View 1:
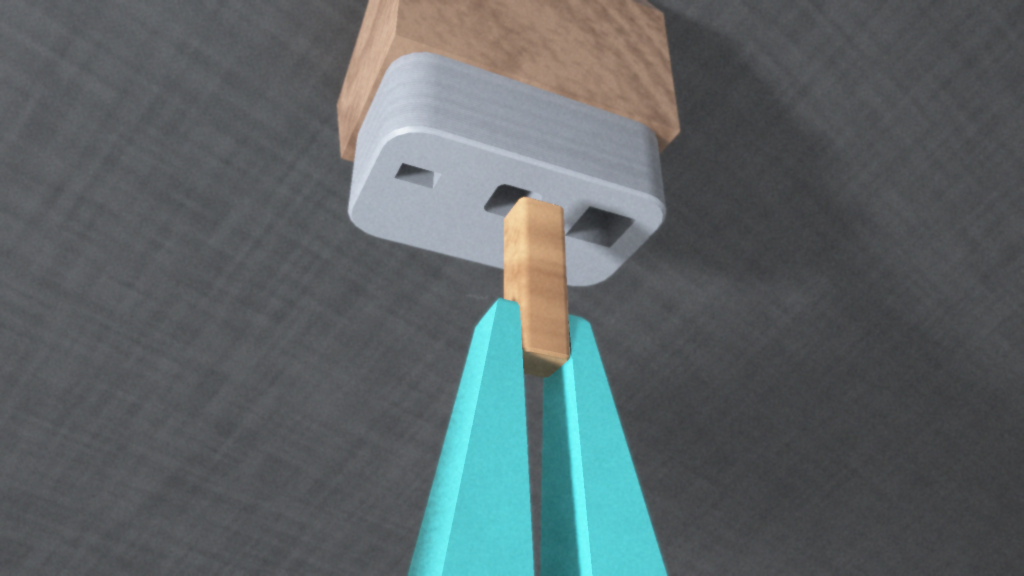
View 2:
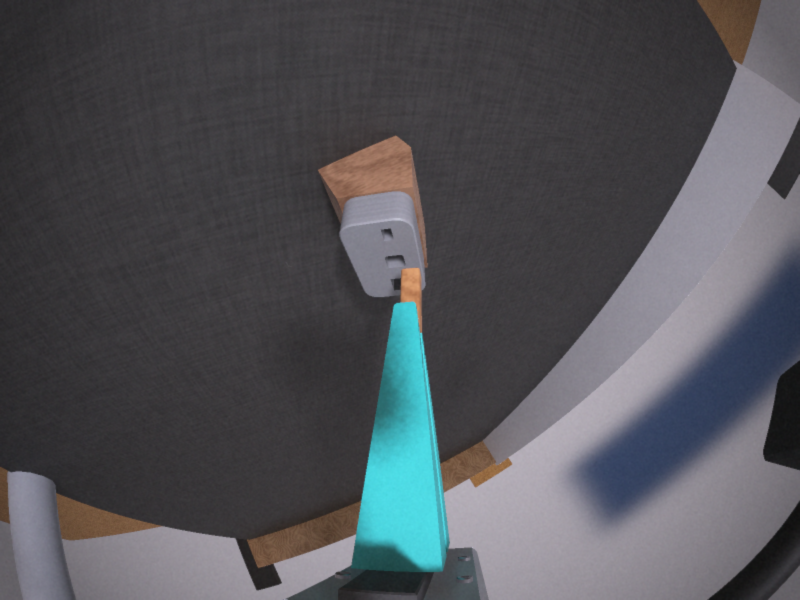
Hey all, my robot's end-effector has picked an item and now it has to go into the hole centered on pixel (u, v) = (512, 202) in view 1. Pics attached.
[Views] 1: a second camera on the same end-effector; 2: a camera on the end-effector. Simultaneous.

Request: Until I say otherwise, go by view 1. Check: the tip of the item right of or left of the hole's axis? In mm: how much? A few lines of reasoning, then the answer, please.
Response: Tip at [533, 213], hole at [512, 202]
Gap along the axis ≈ 7.5 mm
Pushed straight in, it lands at [532, 180]
Its miss has a component of 20.5 px right
Scale that way ≈ 5.45 px/mm
Offset = 20.5 / 5.45 = 3.8 mm
Answer: Right, 3.8 mm
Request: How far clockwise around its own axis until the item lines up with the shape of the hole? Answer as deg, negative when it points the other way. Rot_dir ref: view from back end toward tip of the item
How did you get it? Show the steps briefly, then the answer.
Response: Across its tip, its midline runs from [514, 207] to [552, 218]
Matched to the hole, that would run from [514, 207] to [552, 218]
So it's rolled about 0°
Answer: 0
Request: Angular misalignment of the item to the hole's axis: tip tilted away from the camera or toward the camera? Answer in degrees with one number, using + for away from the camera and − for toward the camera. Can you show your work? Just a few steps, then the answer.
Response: If it were straight, the item would be seen about 52° from end-on
It's seen about 54° from end-on
Its back end leans 54 - 52 = 2° away from the camera, so its tip points toward the camera
Answer: -2
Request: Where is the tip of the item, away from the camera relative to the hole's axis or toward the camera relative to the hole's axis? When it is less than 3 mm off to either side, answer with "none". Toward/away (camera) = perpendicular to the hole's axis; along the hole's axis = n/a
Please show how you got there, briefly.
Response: View 1: tip at [533, 213], hole at [512, 202]
View 2: tip at [411, 273], hole at [395, 261]
Let g be the gap along the axis, d the offset away from view 1's camera, and s the offset to the right in view 1
s ≈ 3.8 mm
In view 1 it looks 1.8 mm out along the axis: 0.78 g + 0.62 d - 0.01 s = 1.8
In view 2 it looks 7.5 mm across the axis (right is positive): -0.81 d + 0.59 s = 7.5
Solving: g = 7.5 mm, d = -6.5 mm
Answer: Toward
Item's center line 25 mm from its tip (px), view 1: [536, 339]
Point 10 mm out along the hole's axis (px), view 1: [512, 246]
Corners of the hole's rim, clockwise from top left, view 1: [500, 182], [544, 195], [524, 222], [481, 210]
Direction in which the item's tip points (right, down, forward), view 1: [0.00, -0.86, 0.51]
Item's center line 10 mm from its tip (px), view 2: [411, 291]
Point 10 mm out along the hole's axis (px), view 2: [395, 278]
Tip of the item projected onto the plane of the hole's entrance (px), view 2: [411, 260]
